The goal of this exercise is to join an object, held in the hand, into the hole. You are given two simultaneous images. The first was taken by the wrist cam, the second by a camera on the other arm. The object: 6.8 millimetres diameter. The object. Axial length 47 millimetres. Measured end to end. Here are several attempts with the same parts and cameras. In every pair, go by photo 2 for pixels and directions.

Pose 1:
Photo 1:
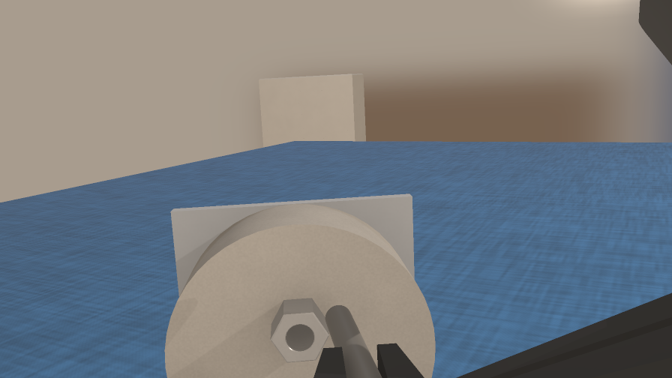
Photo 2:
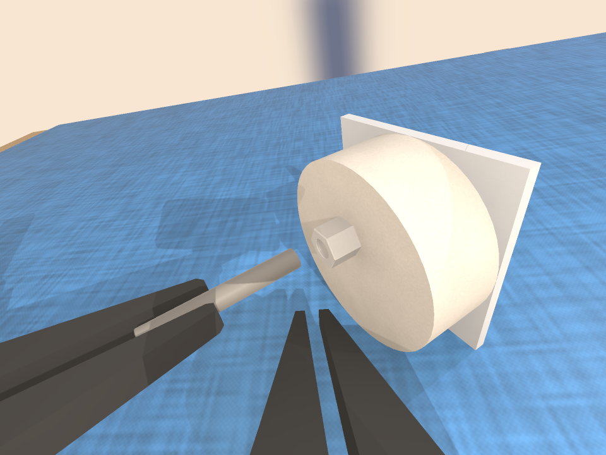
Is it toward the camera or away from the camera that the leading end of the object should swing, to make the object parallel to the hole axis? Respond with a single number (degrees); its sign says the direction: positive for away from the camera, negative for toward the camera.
-3.9

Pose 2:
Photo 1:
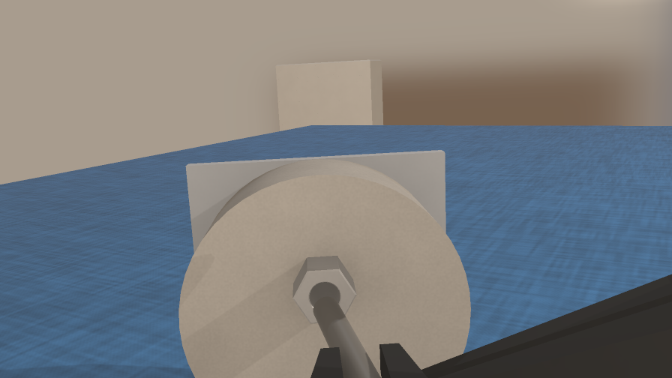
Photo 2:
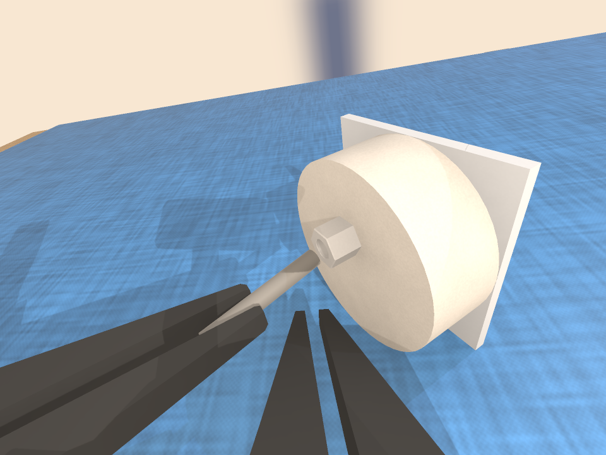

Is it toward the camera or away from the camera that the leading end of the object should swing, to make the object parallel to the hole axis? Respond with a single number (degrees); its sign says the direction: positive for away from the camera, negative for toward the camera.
-5.3

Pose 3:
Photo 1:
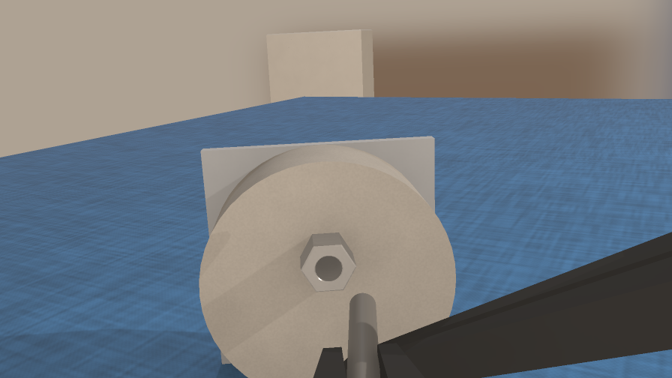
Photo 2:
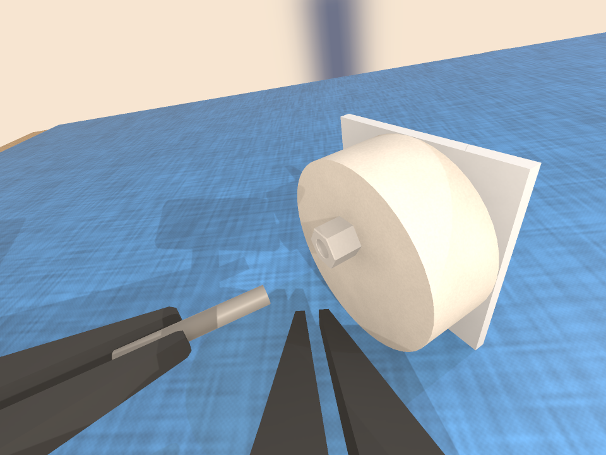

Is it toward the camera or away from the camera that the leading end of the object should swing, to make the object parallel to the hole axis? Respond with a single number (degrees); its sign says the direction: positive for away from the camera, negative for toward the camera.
4.9

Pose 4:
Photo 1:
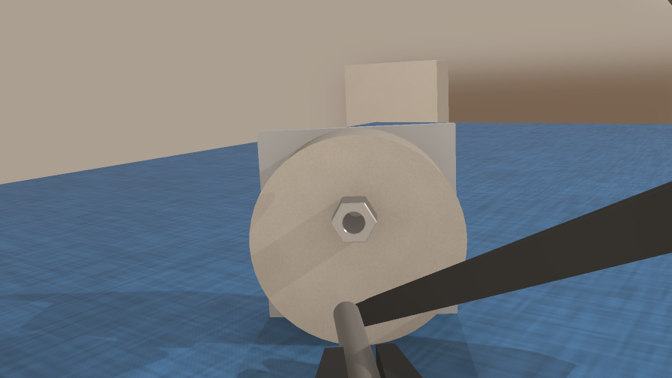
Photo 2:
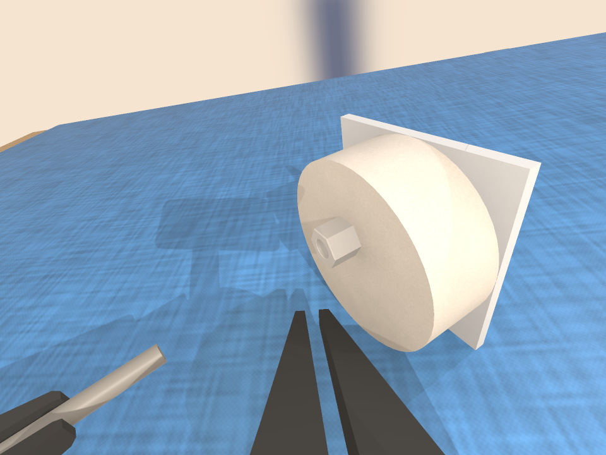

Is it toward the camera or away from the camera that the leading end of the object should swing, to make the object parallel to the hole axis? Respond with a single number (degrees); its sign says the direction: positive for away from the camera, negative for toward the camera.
-6.1

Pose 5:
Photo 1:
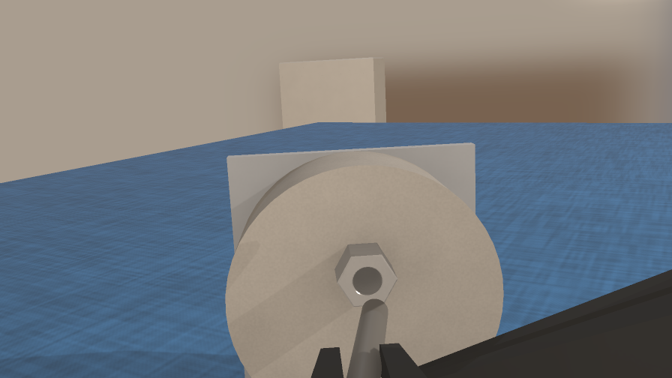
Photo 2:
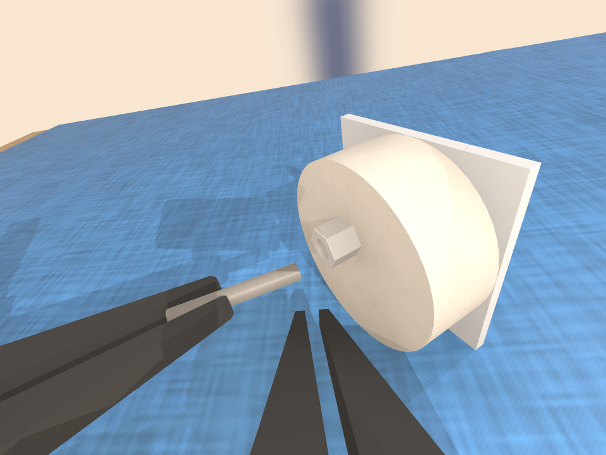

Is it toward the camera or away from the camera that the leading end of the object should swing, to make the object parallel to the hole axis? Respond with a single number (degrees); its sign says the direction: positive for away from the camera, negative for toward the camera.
7.4

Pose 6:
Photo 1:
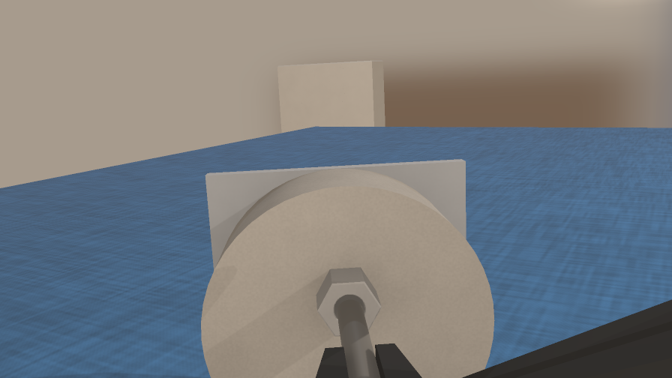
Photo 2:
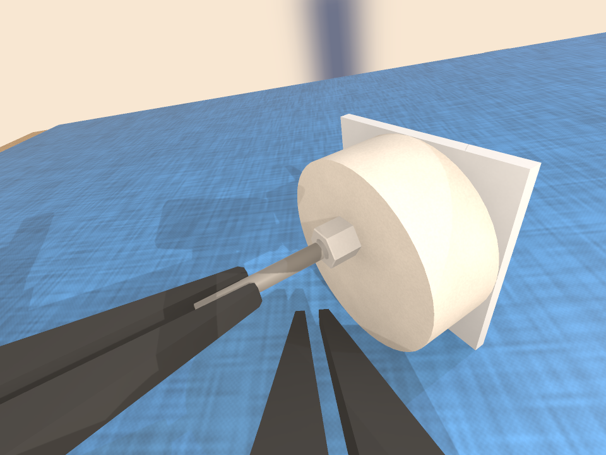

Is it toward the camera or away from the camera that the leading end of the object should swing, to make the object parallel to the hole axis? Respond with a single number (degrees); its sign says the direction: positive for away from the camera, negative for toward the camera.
0.0
